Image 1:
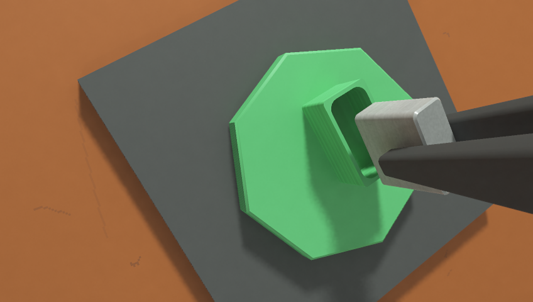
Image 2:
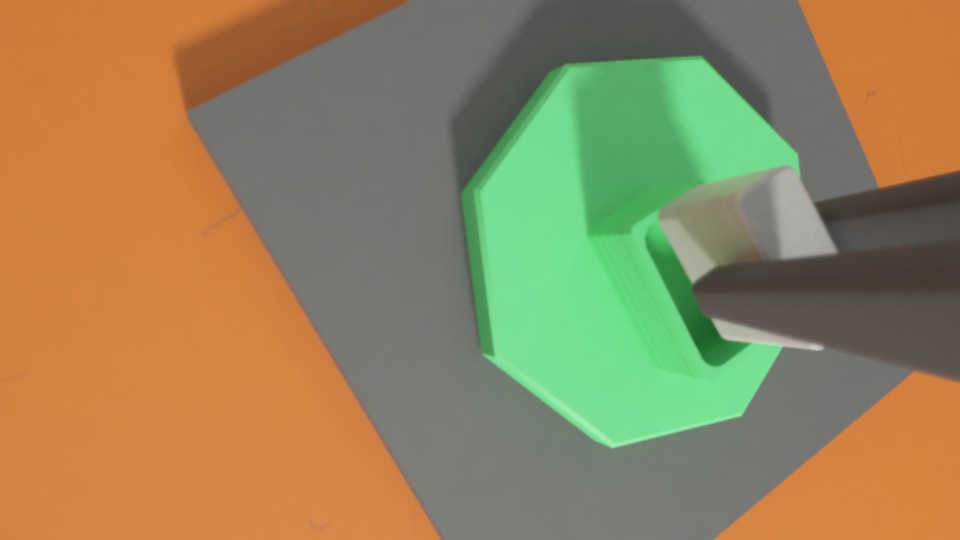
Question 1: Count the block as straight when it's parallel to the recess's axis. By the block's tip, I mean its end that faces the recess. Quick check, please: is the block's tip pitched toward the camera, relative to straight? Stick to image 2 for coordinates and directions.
No
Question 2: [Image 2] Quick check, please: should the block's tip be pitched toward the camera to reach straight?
Yes
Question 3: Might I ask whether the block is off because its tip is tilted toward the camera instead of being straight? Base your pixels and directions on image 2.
No
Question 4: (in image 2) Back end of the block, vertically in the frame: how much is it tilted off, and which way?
2°, up
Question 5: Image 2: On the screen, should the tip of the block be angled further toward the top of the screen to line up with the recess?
Yes
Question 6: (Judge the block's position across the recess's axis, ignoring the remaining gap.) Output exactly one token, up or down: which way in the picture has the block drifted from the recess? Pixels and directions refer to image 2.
up
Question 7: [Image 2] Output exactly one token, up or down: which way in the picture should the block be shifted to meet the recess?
down
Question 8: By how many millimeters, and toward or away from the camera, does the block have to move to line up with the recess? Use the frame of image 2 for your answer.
2 mm away from the camera.
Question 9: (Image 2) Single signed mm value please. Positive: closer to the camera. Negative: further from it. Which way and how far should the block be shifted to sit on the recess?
-2
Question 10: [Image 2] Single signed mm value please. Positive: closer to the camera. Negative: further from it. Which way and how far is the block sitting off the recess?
2
